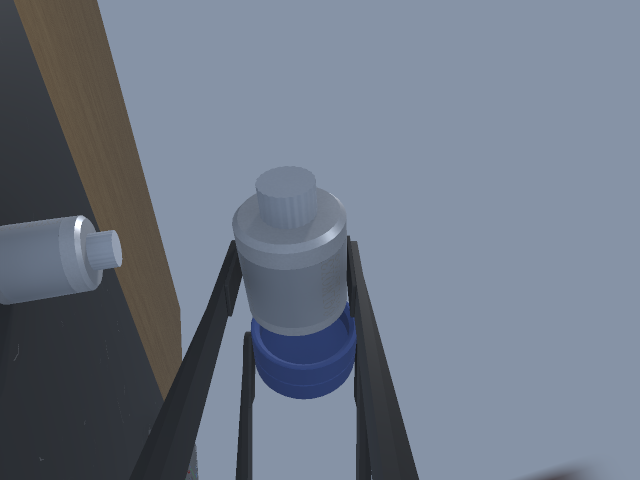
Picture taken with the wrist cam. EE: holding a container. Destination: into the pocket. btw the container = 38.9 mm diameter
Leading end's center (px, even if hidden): (298, 300)
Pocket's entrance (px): (304, 322)
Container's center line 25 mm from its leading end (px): (293, 253)
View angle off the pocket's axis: 39°
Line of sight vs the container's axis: 43°
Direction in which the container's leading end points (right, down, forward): [0.04, 0.77, 0.63]
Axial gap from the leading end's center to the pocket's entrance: 23.4 mm
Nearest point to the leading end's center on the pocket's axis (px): (303, 286)
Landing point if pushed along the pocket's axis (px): (299, 336)

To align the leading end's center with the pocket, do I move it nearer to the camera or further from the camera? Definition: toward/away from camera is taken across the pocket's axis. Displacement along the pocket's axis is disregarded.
Further

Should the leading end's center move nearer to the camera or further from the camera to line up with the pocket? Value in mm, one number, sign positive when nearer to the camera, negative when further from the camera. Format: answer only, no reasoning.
-7.6

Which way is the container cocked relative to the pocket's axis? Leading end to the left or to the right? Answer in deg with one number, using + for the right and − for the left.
3
